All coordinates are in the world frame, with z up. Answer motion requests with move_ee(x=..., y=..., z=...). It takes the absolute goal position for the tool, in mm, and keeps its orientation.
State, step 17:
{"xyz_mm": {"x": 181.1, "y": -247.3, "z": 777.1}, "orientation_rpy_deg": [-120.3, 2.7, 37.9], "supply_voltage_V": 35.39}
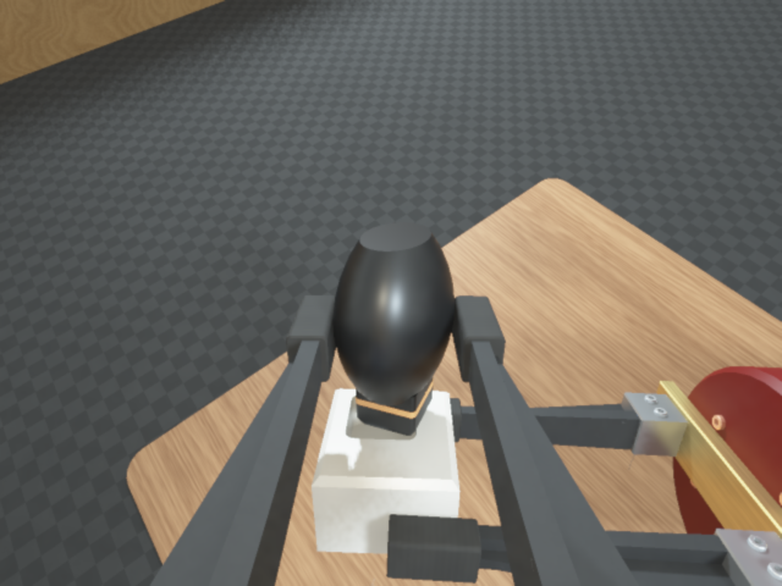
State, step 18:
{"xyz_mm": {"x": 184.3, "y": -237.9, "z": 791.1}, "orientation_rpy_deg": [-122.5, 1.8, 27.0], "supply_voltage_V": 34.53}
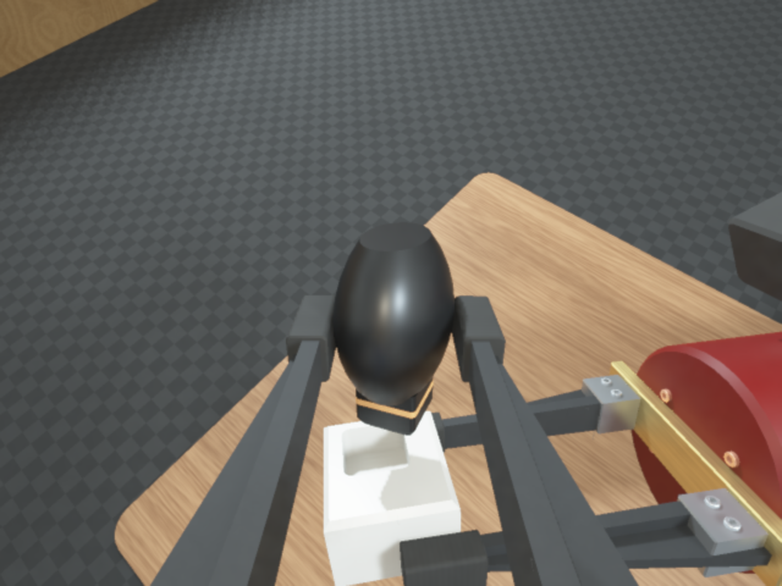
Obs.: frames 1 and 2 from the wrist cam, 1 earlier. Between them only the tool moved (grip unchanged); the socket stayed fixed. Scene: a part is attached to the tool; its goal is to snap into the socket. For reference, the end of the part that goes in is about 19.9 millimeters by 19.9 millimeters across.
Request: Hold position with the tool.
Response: move_ee(x=184.3, y=-237.9, z=791.1)

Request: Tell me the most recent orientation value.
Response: [-122.5, 1.8, 27.0]
